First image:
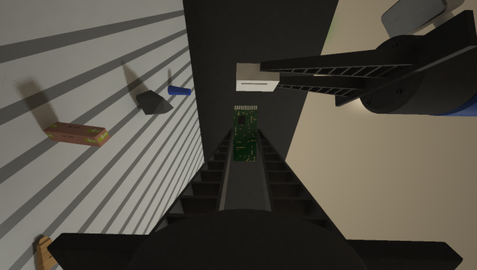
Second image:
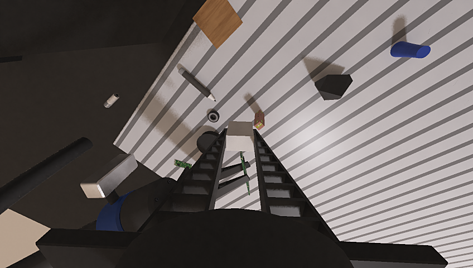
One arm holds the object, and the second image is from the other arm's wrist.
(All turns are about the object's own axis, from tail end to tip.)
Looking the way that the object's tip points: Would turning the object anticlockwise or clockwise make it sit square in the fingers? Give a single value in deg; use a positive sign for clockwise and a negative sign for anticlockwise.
-6
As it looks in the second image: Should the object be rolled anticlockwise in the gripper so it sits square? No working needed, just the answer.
No
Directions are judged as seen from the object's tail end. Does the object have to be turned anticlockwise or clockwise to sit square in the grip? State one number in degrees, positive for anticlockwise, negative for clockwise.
6
